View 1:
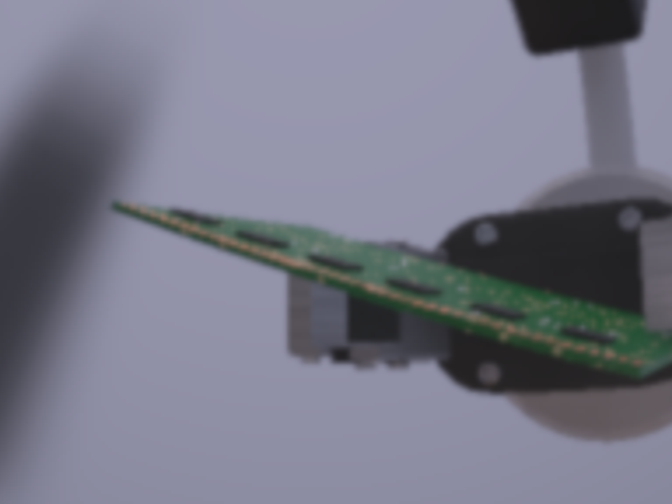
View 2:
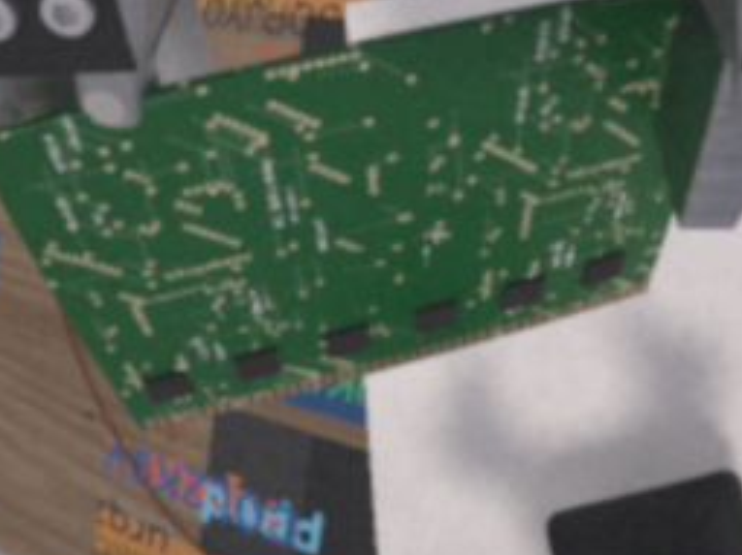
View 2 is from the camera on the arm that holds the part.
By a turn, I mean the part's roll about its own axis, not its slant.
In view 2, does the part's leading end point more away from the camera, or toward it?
away

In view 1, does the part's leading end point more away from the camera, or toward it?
toward

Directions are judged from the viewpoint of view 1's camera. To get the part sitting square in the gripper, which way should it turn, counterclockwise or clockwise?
counterclockwise
